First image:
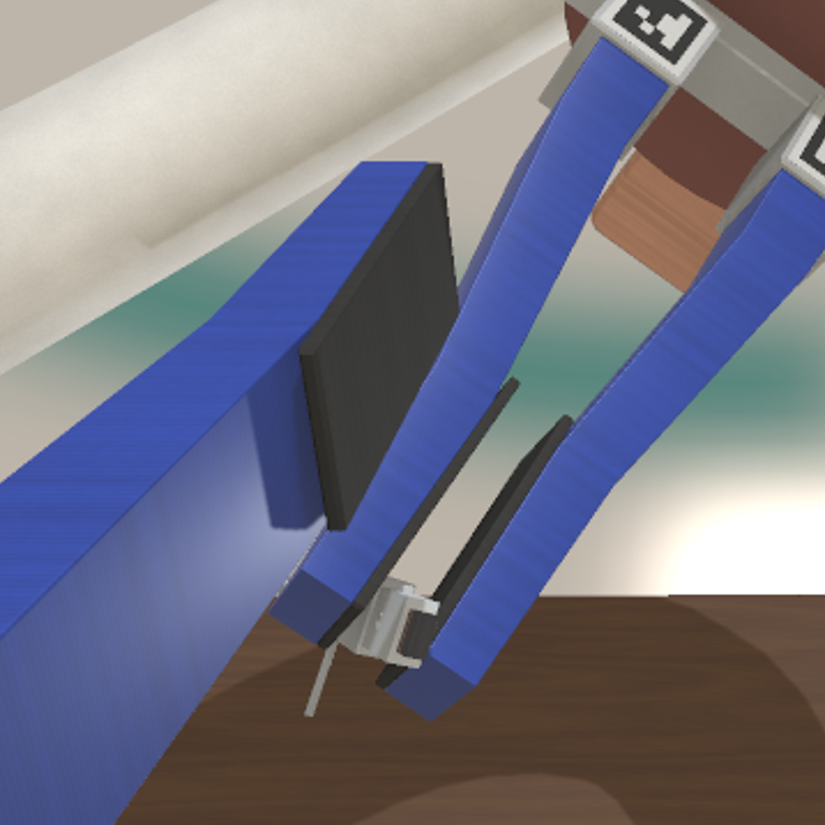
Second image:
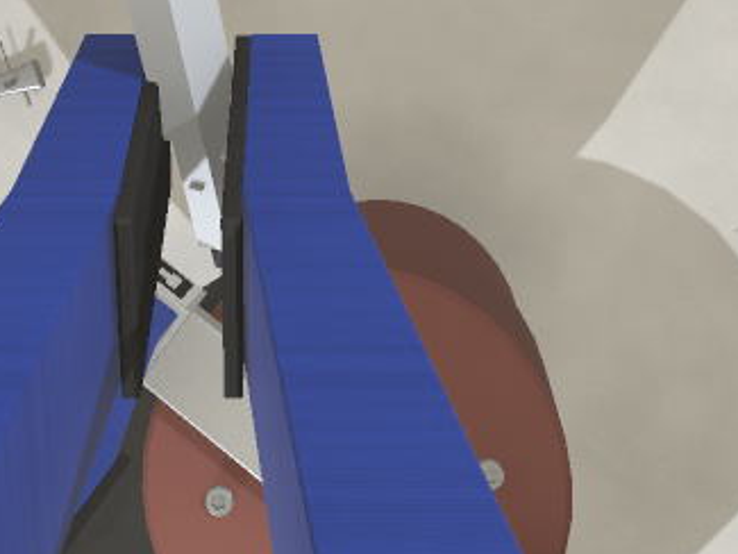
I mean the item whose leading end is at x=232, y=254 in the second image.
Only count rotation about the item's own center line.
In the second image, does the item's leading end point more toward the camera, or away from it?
Away
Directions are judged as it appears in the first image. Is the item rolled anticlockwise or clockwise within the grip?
Anticlockwise
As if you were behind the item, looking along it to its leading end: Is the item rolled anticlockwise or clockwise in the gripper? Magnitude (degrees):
Clockwise, 19°
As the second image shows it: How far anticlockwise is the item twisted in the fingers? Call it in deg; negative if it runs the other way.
-19
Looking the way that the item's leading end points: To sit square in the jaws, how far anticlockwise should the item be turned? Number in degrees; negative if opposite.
19
